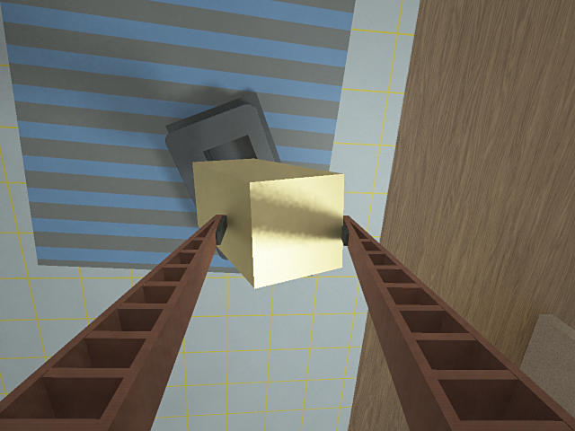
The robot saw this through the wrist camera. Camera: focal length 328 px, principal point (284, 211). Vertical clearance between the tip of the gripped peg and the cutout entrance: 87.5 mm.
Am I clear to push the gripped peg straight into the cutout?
No. Tilt the gripped peg's back end 20° to the left and 5° toward the bottom of the picture, pivoting on its tip. Roll it 20° anticlockwise, as seen from its back end. Shift the gripped peg 0.26 cm to the right. Then slide it straight in.
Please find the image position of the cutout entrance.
(234, 165)
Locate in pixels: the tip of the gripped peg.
(226, 191)
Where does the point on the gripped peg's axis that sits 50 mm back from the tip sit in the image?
(254, 205)
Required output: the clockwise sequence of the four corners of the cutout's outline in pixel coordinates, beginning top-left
(203, 151), (248, 134), (264, 178), (222, 194)
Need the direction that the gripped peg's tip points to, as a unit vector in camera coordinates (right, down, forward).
[-0.45, -0.20, 0.87]
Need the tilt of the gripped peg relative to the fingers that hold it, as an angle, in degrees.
28°
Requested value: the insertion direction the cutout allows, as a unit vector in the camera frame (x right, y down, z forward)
[-0.11, -0.33, 0.94]
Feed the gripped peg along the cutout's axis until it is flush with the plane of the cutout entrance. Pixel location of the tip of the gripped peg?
(231, 165)
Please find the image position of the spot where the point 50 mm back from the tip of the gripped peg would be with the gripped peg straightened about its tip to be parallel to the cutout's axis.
(221, 217)
